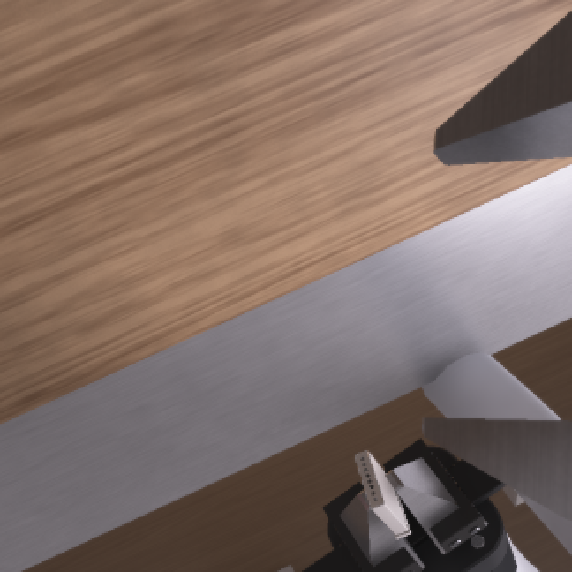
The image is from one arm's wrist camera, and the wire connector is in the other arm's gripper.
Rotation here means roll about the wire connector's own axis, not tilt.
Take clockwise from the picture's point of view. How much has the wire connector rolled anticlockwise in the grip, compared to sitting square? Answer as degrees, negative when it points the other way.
-15
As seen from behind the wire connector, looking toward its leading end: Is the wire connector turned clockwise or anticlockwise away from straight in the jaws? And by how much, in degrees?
15° anticlockwise
